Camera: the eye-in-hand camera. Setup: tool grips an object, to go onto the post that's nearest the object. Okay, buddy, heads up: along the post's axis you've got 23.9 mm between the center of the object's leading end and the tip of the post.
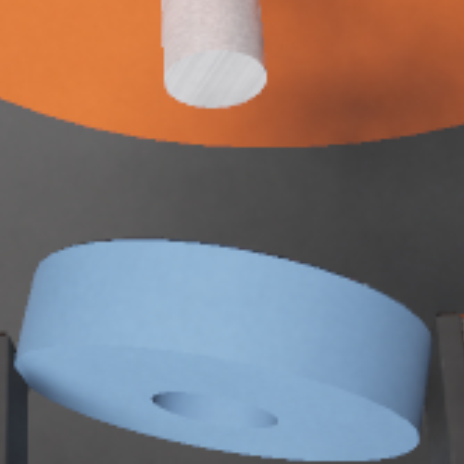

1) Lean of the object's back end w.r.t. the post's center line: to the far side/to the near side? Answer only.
far side

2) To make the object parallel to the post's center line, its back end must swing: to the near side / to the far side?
near side

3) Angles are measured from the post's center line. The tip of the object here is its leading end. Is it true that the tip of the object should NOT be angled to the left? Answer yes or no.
no

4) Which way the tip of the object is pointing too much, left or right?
It points too much to the right.

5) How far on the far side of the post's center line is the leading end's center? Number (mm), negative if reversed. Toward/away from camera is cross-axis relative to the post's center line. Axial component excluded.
-1
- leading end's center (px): (232, 314)
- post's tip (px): (215, 80)
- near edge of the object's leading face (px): (223, 243)
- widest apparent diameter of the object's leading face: 402 px
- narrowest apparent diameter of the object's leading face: 119 px
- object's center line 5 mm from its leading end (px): (222, 372)
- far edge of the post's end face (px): (217, 107)
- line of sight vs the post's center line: 55.8°
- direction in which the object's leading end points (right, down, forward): [0.19, -0.94, 0.30]
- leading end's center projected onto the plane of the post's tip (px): (217, 76)
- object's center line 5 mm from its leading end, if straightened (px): (236, 371)
